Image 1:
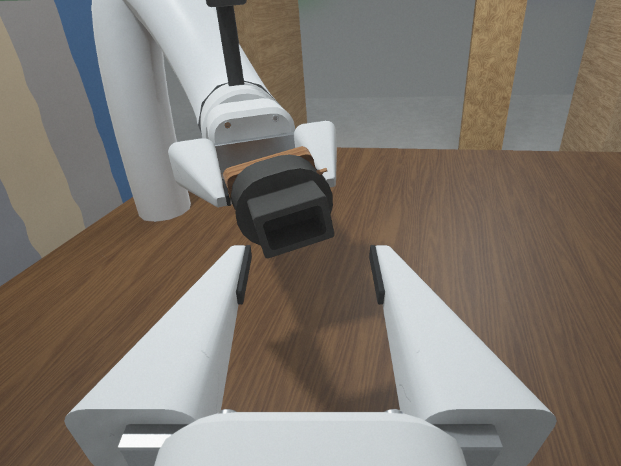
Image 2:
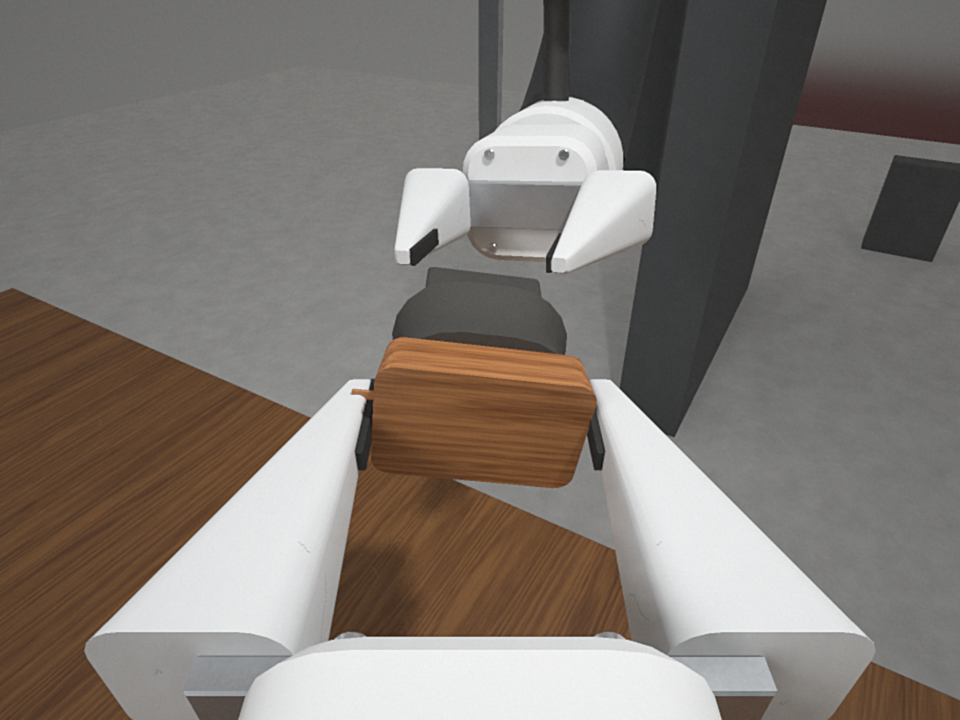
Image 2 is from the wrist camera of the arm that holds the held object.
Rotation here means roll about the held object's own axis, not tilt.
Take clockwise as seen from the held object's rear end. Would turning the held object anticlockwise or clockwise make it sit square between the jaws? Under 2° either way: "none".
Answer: anticlockwise

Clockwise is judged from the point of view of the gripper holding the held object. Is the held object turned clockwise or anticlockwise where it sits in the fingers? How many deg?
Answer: 8° clockwise

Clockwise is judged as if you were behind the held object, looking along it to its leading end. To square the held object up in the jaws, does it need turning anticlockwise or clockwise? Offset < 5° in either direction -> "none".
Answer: anticlockwise
